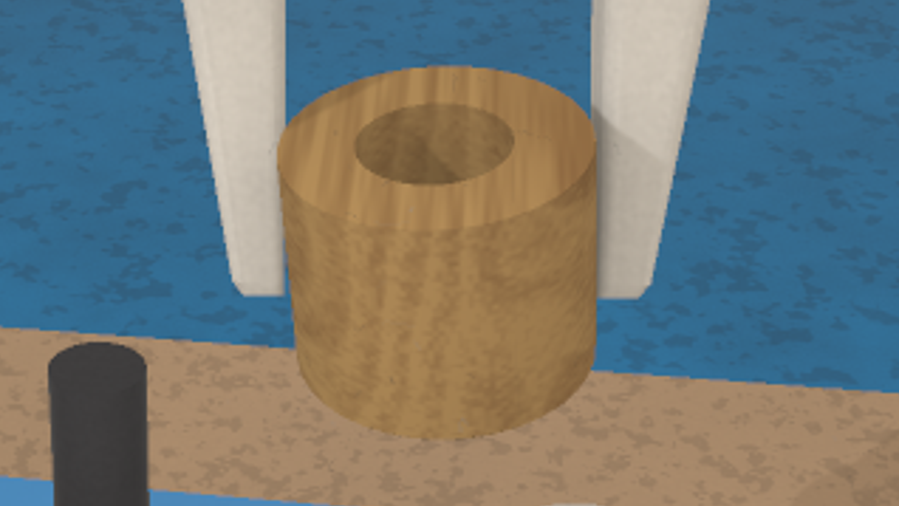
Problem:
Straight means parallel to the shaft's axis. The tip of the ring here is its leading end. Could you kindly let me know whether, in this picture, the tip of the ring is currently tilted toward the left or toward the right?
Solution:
The tip is tilted toward the right.
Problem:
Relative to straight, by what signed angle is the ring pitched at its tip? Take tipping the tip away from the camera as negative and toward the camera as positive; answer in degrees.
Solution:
-6°
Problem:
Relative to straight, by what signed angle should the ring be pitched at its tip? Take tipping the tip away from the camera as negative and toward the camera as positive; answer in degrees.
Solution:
+6°
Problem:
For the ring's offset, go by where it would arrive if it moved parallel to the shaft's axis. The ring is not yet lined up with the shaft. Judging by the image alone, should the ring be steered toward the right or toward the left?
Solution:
Toward the left
